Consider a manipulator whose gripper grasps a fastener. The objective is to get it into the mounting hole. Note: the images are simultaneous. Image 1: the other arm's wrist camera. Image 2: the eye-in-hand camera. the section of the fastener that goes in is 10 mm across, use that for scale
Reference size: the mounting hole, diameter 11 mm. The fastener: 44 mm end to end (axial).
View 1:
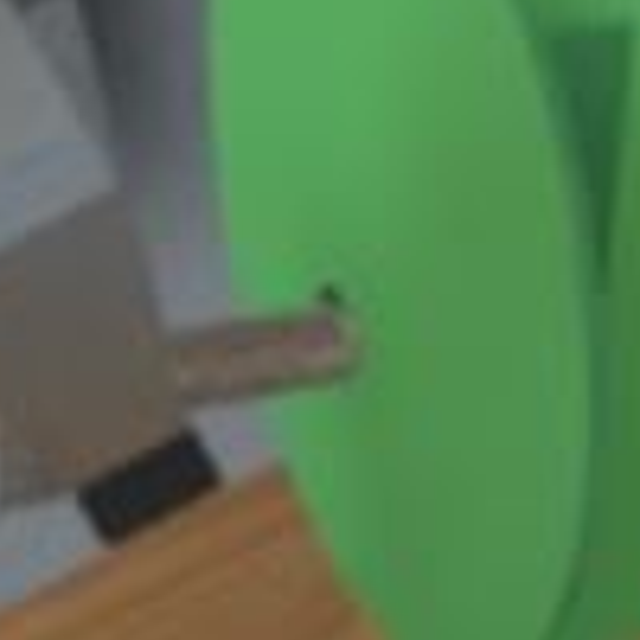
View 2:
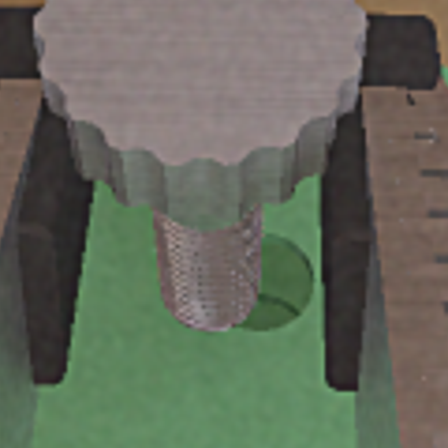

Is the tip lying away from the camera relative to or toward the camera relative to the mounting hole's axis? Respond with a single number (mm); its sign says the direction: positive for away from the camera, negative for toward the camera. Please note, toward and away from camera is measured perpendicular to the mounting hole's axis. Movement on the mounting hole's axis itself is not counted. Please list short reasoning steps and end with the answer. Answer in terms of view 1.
View 1: tip at (340,341), mounting hole at (335,329)
View 2: tip at (210,288), mounting hole at (259,280)
Let g be the gap along the axis, d the offset away from view 1's camera, and s the offset downward in view 1
s ≈ 1.6 mm
In view 1 it looks -0.3 mm out along the axis: 0.94 g + 0.34 d = -0.3
In view 2 it looks -4.9 mm across the axis (right is positive): 0.8 d - 0.6 s = -4.9
Solving: g = 1.5 mm, d = -4.9 mm
So: -4.9
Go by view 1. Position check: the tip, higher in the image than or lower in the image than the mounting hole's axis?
lower
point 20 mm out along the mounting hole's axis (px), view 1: (175,361)
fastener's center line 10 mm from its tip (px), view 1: (259,356)
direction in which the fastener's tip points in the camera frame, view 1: [0.95, -0.18, 0.24]
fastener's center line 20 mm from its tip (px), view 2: (206,188)
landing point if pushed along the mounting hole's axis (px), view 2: (210,295)
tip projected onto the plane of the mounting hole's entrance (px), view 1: (351,339)
